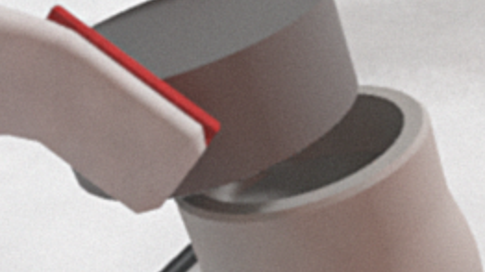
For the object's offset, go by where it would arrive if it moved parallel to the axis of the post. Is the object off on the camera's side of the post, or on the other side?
the other side
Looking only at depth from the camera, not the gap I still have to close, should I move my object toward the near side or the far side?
Toward the near side.
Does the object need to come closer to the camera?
Yes.
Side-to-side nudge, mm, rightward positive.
11.2 mm
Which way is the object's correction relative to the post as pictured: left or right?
Right
